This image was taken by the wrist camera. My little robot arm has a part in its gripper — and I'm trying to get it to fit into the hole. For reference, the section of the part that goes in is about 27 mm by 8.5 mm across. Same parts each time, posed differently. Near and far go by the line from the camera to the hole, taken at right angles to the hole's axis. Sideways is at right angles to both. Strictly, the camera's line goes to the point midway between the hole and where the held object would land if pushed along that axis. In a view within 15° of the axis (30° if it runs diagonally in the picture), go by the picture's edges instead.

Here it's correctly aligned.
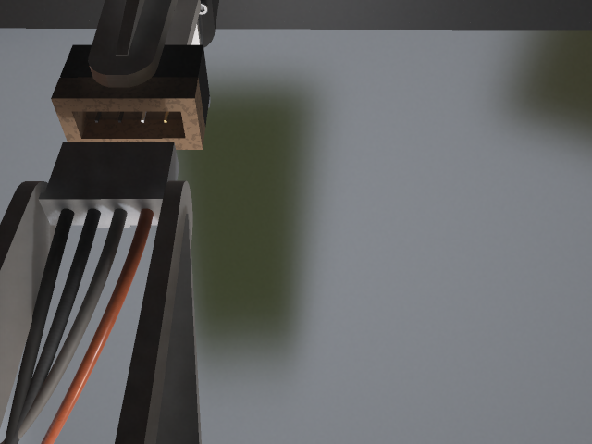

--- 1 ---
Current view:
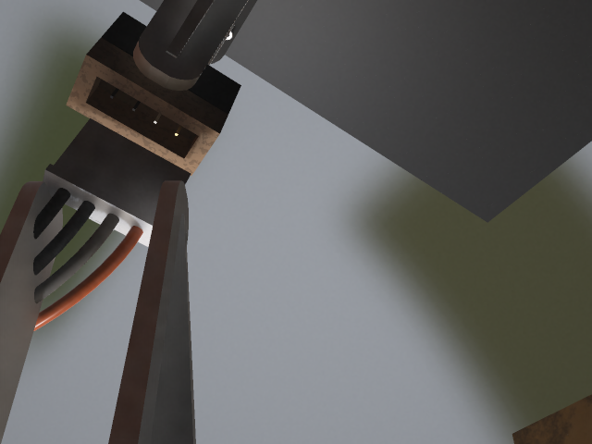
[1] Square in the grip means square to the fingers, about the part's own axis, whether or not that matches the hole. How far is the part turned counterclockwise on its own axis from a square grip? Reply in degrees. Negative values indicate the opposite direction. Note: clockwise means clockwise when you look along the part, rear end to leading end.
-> -27
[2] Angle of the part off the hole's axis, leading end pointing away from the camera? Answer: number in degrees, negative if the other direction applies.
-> -8
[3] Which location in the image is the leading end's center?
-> (137, 155)
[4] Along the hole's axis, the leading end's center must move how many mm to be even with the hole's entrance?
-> 7.2 mm

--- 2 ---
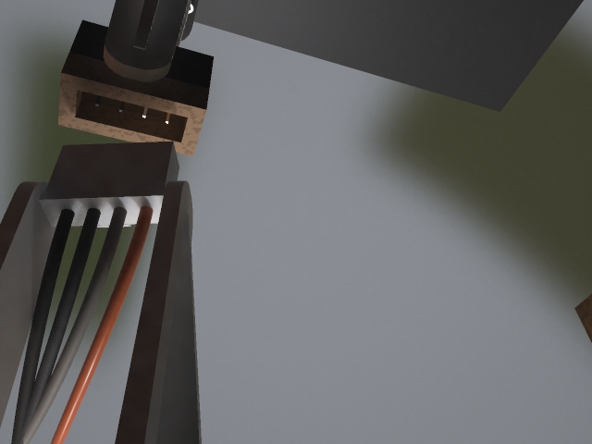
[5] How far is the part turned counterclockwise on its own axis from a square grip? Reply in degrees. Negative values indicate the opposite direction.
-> 2
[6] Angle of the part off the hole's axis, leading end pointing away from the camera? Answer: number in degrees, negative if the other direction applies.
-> 2
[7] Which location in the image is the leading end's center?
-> (122, 155)
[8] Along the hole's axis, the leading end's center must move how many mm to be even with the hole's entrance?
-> 12.0 mm

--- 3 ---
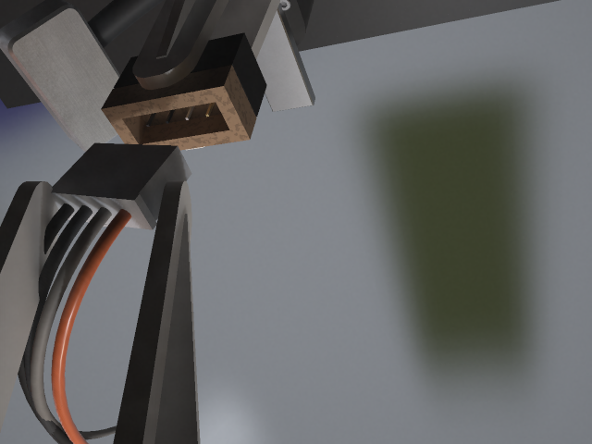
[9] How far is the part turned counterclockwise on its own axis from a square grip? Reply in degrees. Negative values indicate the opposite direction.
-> 18
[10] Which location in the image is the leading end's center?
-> (142, 157)
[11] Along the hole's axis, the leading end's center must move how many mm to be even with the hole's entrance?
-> 13.0 mm

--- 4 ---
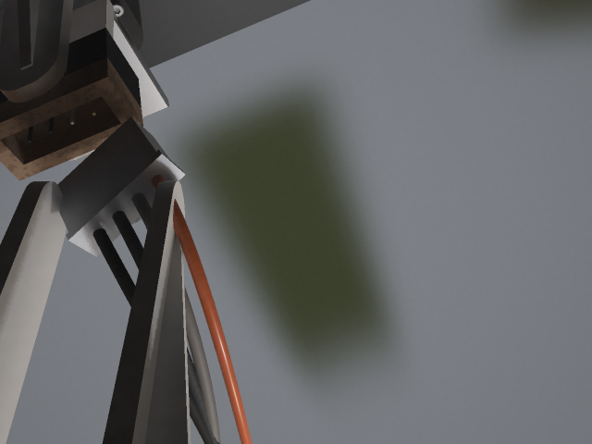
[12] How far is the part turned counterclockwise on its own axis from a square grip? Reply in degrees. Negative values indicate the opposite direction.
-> 31
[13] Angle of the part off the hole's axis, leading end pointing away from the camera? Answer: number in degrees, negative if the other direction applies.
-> 8
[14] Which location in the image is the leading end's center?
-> (102, 162)
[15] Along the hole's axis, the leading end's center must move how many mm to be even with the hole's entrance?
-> 8.1 mm

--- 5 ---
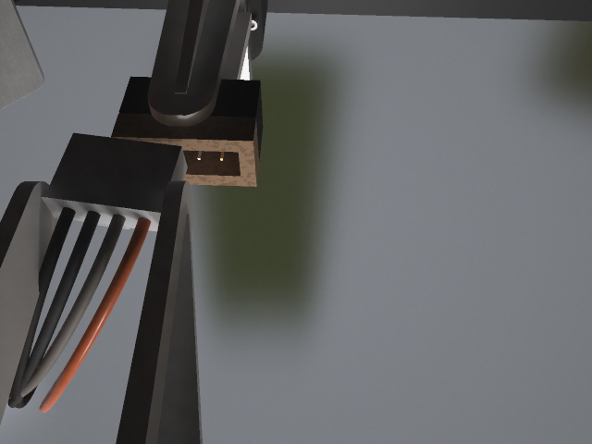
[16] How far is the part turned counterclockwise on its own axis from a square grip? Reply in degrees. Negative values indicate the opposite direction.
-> 1
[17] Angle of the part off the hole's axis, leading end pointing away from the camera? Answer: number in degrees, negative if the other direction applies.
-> -8
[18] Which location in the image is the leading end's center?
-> (131, 149)
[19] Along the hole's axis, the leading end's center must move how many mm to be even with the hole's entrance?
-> 4.3 mm

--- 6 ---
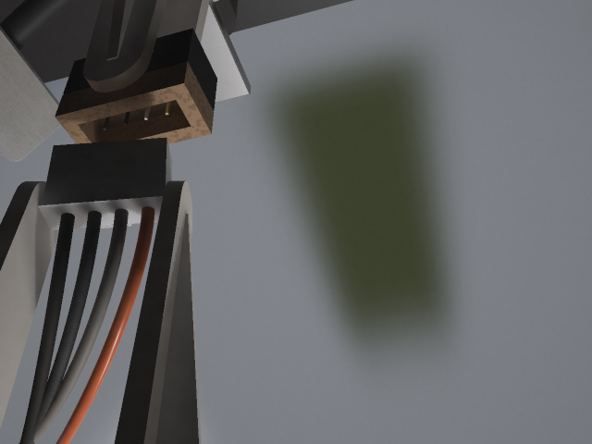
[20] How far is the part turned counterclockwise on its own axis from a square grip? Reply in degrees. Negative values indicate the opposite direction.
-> 0
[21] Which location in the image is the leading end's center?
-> (114, 152)
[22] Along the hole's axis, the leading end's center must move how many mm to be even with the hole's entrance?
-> 10.4 mm

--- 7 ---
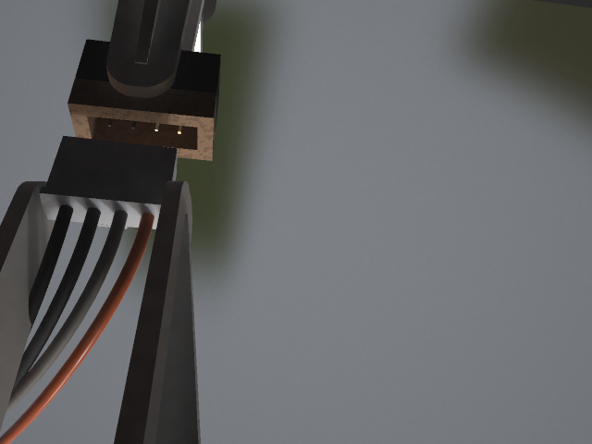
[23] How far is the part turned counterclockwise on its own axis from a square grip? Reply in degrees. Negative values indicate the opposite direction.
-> -9
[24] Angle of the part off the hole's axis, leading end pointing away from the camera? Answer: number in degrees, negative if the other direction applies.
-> 7
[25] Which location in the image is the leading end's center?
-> (122, 153)
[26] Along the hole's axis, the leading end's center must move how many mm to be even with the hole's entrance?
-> 9.4 mm
